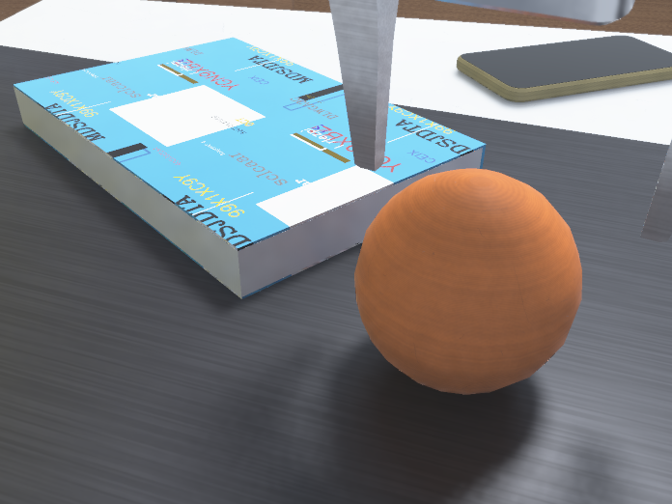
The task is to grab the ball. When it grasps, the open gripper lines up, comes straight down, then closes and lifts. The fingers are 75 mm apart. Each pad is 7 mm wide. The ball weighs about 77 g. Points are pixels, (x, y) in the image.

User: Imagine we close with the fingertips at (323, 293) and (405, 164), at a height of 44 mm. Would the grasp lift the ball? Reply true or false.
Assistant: false
